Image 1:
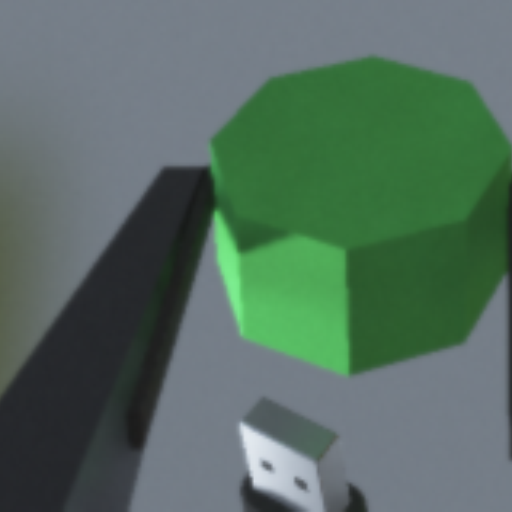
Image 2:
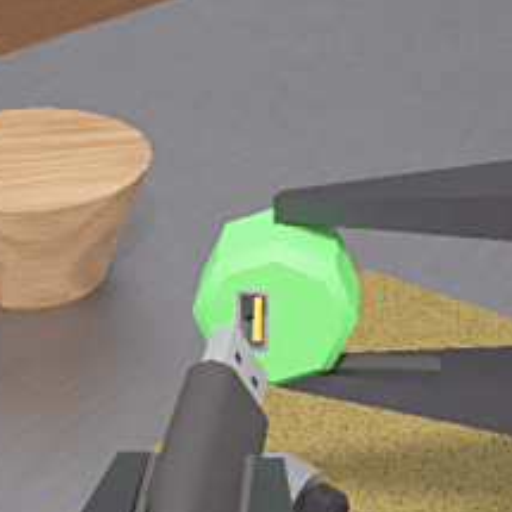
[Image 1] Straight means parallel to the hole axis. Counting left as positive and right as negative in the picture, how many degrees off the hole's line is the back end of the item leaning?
-6°
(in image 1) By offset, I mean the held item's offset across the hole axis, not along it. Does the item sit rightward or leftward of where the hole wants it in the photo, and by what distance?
Leftward, 10.0 mm
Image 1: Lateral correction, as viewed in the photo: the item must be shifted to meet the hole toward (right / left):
Right
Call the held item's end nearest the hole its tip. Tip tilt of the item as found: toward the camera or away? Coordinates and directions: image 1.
As found, the tip is tilted 3° toward the camera.
